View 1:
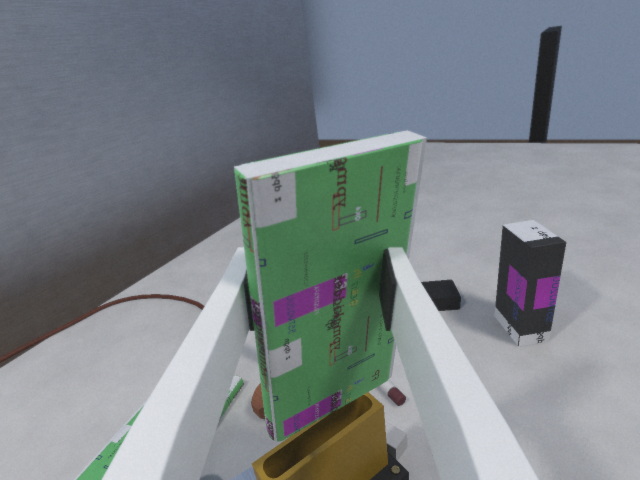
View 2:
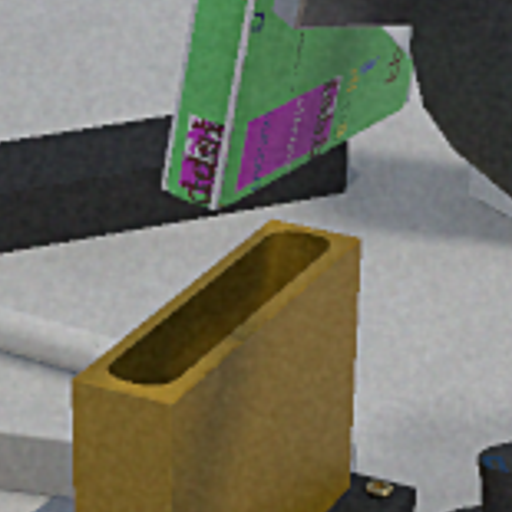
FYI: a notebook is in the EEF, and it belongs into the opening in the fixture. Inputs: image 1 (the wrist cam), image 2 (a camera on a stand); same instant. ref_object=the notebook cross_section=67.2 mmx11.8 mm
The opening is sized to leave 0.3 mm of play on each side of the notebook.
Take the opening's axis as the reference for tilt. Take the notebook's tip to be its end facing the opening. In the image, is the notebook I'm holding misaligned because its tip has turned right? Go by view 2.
No

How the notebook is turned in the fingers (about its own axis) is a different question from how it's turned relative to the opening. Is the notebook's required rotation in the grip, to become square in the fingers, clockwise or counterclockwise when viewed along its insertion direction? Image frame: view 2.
Clockwise

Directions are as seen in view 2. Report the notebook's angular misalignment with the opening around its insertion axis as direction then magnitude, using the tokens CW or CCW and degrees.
CW 4

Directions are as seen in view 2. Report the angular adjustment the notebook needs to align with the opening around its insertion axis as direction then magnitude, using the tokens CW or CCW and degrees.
CCW 4

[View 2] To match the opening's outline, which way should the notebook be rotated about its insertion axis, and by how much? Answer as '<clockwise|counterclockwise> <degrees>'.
counterclockwise 4

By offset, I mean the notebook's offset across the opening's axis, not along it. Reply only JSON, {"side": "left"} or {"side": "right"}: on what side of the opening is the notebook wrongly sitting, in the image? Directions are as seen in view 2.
{"side": "right"}

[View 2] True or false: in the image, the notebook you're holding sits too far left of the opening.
False

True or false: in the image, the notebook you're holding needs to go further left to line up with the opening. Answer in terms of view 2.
True
